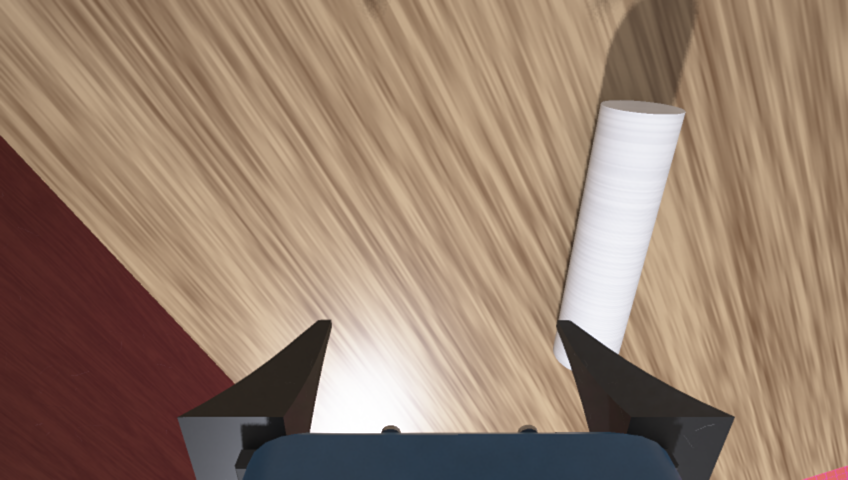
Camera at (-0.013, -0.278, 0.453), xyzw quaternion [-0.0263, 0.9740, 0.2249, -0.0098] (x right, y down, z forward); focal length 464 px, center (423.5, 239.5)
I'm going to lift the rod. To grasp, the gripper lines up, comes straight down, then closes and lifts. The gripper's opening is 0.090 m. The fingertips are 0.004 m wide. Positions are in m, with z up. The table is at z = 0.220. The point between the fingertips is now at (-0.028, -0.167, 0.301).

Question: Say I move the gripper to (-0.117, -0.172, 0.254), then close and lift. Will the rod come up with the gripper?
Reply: No
